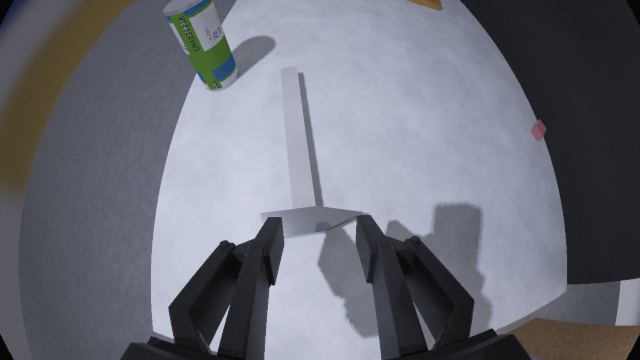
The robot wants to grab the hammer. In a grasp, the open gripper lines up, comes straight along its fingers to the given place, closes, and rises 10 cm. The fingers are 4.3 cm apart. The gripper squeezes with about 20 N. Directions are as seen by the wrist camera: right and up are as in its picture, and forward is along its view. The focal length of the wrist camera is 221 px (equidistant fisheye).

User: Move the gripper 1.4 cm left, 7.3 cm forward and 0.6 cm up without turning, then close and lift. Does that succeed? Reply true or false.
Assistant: false
